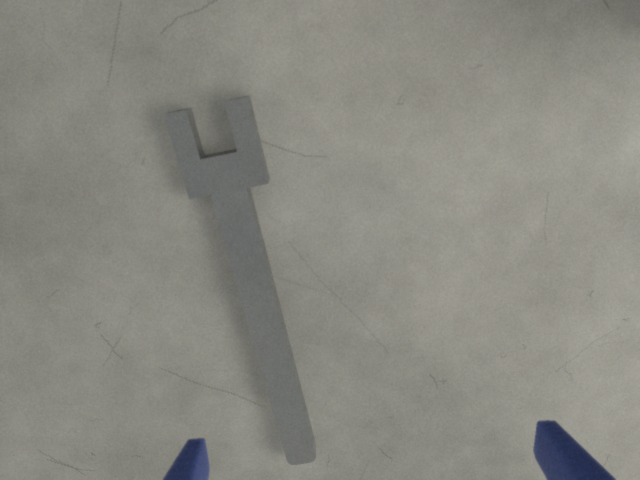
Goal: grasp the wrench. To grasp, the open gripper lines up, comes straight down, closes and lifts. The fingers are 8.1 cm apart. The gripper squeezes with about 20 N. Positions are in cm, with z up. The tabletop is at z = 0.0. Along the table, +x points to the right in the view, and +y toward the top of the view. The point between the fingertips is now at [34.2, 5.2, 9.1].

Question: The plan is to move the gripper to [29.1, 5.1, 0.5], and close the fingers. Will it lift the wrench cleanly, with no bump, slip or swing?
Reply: Yes.

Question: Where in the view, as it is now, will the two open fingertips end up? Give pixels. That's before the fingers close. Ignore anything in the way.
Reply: [121, 297] and [319, 286]

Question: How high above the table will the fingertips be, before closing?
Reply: 0.5 cm

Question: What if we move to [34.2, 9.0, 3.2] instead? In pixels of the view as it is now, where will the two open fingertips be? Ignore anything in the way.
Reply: [232, 229] and [477, 217]

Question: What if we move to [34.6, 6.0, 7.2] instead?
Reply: [232, 379] and [523, 364]

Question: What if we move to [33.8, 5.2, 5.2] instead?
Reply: [217, 361] and [469, 348]

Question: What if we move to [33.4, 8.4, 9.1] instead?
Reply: [157, 342] and [518, 323]
